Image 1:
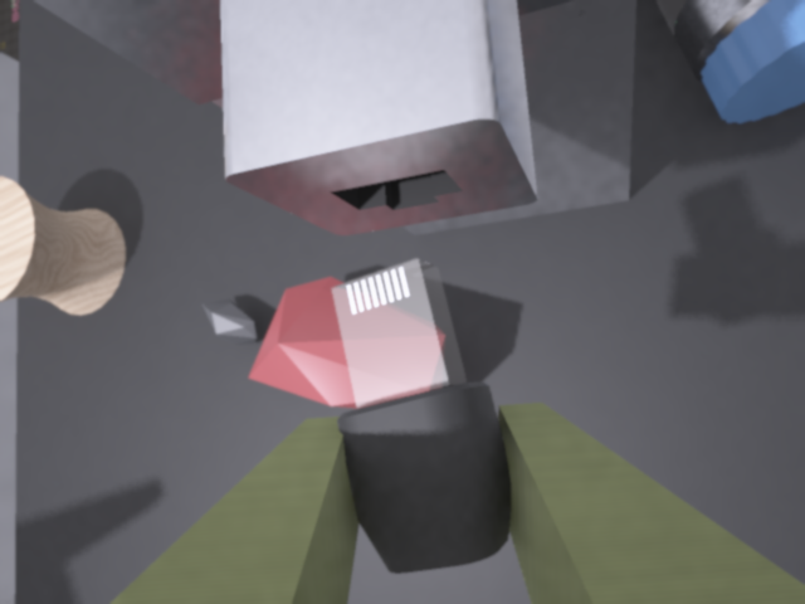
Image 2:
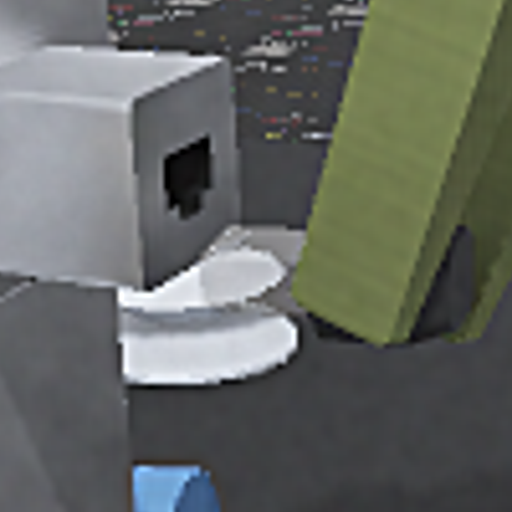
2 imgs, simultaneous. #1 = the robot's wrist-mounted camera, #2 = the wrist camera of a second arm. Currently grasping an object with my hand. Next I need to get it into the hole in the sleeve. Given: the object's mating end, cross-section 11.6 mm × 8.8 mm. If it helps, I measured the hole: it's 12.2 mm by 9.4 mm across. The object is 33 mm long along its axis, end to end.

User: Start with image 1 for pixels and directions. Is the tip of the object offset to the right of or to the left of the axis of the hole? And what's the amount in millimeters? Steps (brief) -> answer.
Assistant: Tip at (385, 276), hole at (397, 191)
Gap along the axis ≈ 6.7 mm
Pushed straight in, it lands at (381, 223)
Its miss has a component of 18.1 px left
Scale that way ≈ 8.77 px/mm
Offset = 18.1 / 8.77 = 2.1 mm
Answer: 2.1 mm left

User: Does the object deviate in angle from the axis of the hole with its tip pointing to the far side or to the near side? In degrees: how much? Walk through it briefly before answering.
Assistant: If it were straight, the object would be seen about 79° from end-on
It's seen about 76° from end-on
Its tail end leans 79 - 76 = 3° to the near side, so its tip points to the far side
Answer: 3° to the far side

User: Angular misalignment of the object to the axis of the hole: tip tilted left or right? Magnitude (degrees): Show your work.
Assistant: Tip at (385, 276)
30 mm back along its center line: (443, 530)
If it were straight, that would be at (402, 533)
The difference has a component of 41.4 px right
At about 8.83 px/mm, that's 41.4 / 8.83 = 4.7 mm
Its tail end leans asin(4.7 / 30) = 9° that way, so its tip points left
Answer: 9° left

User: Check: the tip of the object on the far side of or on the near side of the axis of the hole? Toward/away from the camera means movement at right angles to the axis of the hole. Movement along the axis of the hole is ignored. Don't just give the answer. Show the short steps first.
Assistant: Image 1: tip at (385, 276), hole at (397, 191)
Image 2: tip at (215, 266), hole at (188, 173)
Let g be the gap along the axis, d the offset away from image 1's camera, and s the offset to the right in image 1
s ≈ -2.1 mm
In image 1 it looks 10.0 mm out along the axis: 0.95 g + 0.32 d + 0.01 s = 10.0
In image 2 it looks 11.4 mm across the axis (down is positive): 1.0 d + 0.04 s = 11.4
Solving: g = 6.7 mm, d = 11.5 mm
Answer: far side

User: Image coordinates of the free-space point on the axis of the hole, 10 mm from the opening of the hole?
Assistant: (404, 285)

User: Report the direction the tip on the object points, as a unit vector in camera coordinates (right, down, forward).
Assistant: [-0.22, -0.95, 0.20]

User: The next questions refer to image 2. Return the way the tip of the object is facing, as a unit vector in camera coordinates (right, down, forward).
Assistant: [-0.95, -0.08, 0.30]

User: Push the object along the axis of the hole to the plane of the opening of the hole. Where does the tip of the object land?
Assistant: (170, 260)

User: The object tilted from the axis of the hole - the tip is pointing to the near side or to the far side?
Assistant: near side

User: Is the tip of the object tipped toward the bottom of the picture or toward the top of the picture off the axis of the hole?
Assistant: down

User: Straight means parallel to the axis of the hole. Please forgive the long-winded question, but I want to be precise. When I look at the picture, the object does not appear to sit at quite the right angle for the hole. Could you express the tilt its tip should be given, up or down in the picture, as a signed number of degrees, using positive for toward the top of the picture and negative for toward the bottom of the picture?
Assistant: +3°
